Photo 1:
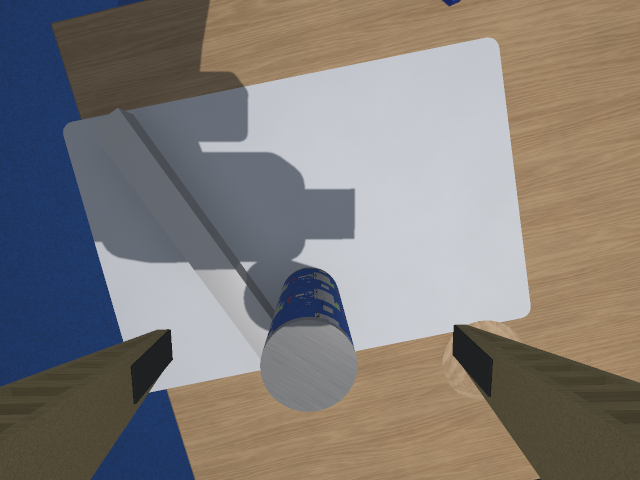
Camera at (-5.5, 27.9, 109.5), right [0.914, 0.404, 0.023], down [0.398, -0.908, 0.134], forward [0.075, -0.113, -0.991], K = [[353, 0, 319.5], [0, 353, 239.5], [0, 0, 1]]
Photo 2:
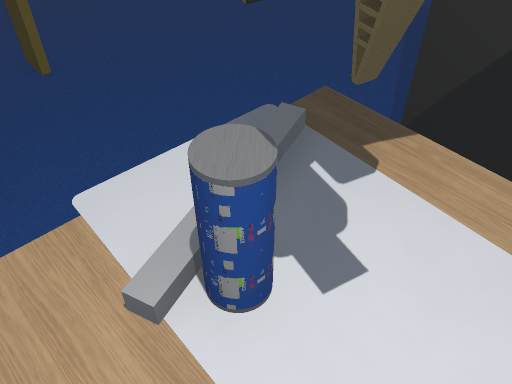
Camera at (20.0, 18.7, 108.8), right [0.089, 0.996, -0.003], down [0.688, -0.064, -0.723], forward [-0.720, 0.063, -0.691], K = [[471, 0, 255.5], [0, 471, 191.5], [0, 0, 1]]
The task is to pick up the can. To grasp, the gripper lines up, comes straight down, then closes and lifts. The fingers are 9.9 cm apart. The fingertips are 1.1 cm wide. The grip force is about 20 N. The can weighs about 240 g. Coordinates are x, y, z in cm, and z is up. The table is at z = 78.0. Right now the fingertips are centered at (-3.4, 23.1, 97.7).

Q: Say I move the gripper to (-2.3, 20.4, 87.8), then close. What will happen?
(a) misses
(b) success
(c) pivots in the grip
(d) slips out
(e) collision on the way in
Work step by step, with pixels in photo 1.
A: Open fingertips: (233, 320) and (387, 318)
Their height above the table: 9.8 cm
Way in: clear.
The fingers overlap it by 3.6 cm from their tips.
Width at the pads: 5.0 cm
Once gripped, the pads press on it about 10° from head-on.
Weight: about 240 g
Center of mass: (309, 321), 1.3 cm horizontally from the middle of where it's gripped
The pads can hold that.
Answer: b
